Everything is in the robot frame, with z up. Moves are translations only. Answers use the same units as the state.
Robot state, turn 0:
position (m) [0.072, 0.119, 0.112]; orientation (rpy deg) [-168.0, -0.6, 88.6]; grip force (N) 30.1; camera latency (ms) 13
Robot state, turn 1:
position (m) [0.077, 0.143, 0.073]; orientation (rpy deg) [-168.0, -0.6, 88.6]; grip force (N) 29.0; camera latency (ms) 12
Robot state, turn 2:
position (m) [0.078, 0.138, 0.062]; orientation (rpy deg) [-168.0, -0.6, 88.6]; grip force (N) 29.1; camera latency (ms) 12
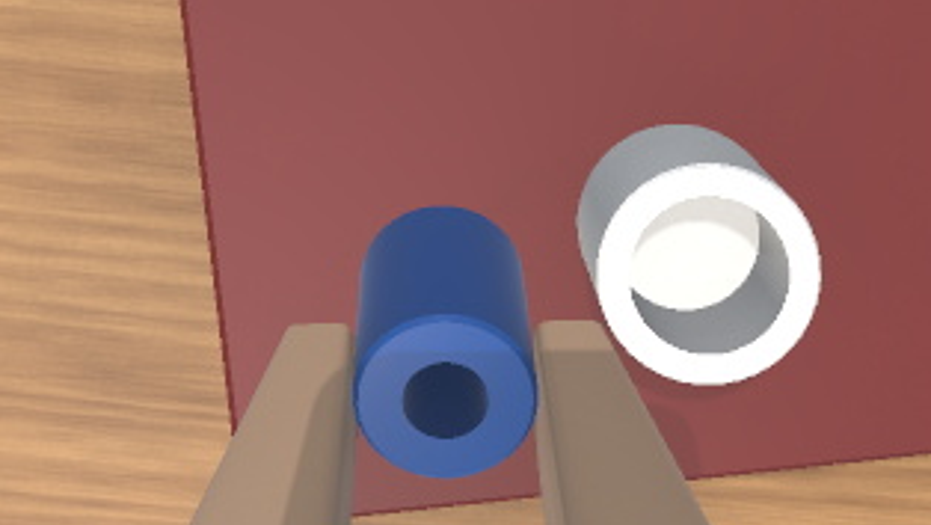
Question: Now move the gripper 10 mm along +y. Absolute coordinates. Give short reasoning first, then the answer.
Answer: Now at [0.078, 0.138, 0.062]
Move by [0.000, 0.010, 0.000]
x: 0.078 + 0.000 = 0.078
y: 0.138 + 0.010 = 0.148
z: 0.062 + 0.000 = 0.062
=> [0.078, 0.148, 0.062]
